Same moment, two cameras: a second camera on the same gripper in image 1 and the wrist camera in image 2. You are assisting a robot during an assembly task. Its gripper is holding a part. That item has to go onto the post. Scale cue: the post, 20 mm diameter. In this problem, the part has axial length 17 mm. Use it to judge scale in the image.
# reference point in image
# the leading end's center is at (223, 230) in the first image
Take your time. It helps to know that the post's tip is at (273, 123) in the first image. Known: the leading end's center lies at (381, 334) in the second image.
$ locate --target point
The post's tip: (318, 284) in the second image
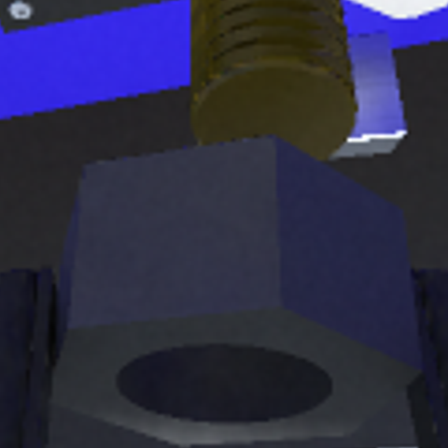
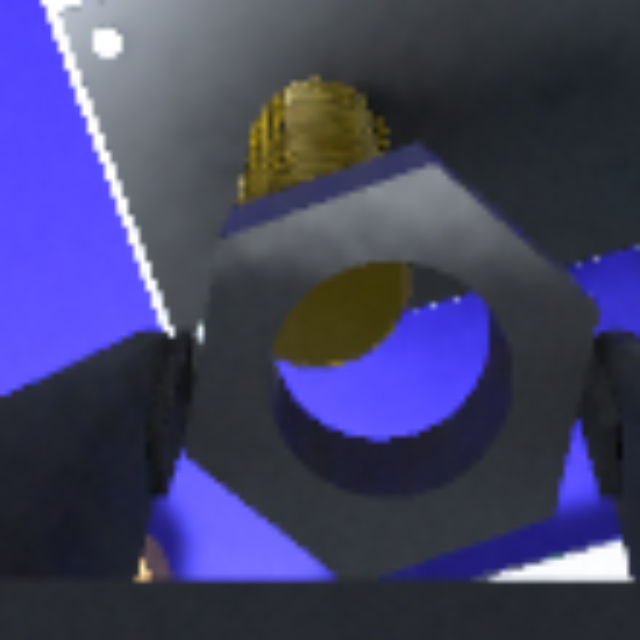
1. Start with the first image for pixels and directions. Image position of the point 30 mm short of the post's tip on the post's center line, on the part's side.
(289, 356)

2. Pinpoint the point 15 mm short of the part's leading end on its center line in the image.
(223, 367)

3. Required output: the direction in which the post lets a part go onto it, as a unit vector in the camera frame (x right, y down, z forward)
[0.04, -0.72, 0.69]

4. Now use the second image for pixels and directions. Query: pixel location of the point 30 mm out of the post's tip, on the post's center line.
(317, 397)

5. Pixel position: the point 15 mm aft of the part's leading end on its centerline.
(389, 375)

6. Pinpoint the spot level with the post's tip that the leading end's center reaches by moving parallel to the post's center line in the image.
(376, 282)

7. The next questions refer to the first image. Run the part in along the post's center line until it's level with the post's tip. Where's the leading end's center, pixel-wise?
(221, 123)

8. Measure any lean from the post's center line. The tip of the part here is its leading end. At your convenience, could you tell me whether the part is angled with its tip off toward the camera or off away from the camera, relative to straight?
Toward

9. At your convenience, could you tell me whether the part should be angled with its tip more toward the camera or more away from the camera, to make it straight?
Away

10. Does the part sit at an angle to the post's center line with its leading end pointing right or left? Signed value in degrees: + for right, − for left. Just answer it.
1
